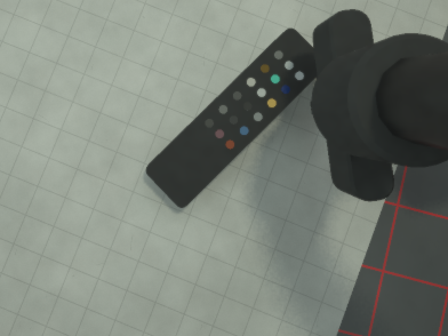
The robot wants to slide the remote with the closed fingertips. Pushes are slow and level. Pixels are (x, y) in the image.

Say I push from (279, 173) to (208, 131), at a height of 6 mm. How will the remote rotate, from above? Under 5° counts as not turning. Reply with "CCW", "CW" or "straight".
CW
